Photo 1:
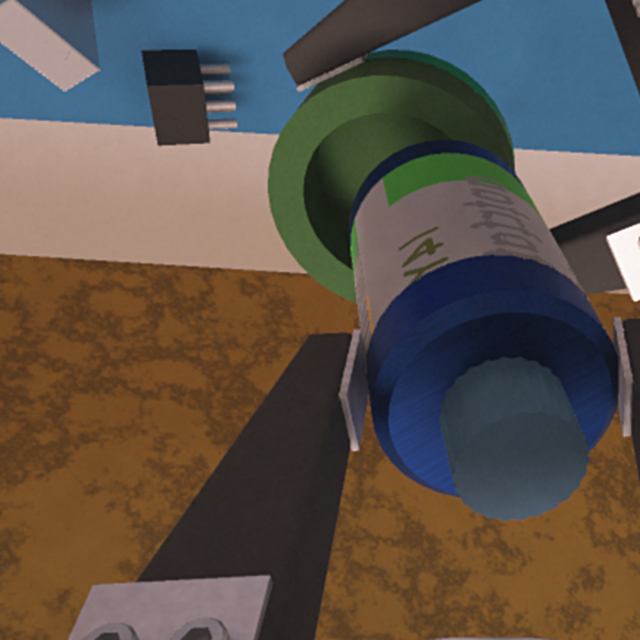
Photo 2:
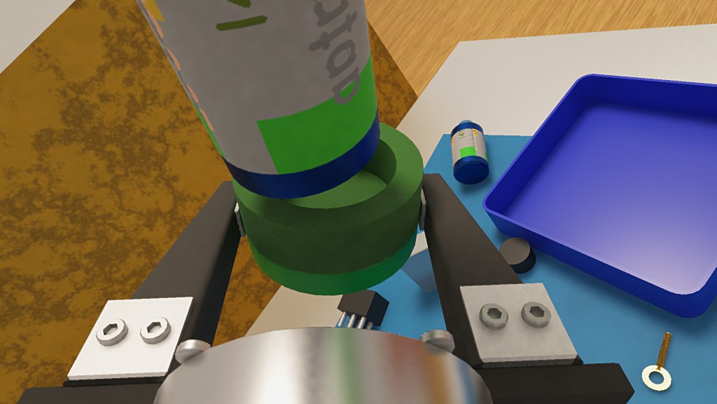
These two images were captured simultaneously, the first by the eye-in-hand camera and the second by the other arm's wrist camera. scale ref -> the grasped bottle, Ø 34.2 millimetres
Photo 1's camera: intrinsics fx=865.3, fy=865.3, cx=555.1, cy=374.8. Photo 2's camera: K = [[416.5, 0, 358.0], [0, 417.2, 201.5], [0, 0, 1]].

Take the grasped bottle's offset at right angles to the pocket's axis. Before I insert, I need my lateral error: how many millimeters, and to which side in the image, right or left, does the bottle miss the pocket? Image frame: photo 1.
10 mm, right
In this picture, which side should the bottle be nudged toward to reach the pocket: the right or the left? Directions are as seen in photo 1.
It should be nudged toward the left.
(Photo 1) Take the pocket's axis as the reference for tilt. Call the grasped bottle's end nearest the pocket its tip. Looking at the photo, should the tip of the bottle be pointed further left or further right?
It should be pointed further right.
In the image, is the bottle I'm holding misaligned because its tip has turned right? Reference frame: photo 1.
No
